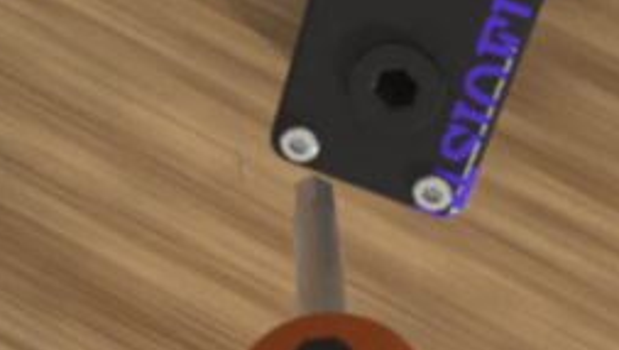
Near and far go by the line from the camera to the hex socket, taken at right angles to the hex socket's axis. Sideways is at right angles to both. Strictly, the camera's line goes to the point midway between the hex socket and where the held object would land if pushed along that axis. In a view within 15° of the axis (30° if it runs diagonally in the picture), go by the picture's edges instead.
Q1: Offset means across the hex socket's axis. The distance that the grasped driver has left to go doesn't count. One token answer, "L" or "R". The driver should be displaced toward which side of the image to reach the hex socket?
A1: R
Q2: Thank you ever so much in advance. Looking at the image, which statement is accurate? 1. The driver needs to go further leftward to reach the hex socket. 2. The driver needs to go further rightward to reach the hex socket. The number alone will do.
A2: 2
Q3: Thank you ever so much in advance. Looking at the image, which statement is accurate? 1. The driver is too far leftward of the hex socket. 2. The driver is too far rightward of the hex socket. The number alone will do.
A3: 1
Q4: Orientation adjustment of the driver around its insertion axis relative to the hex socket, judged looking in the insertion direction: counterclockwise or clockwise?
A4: clockwise
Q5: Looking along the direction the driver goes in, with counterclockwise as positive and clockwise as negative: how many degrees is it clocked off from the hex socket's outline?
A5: 15°
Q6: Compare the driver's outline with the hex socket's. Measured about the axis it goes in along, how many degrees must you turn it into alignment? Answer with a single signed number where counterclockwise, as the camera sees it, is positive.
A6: -15 degrees
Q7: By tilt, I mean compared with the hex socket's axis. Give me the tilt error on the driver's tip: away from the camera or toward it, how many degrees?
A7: Away from the camera, 12°
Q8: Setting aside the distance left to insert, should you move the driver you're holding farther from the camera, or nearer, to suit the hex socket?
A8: Nearer
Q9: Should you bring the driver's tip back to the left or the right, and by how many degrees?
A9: The right, 12°
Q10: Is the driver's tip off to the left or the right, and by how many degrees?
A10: The left, 12°
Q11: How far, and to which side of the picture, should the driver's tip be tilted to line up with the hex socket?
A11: 12° to the right
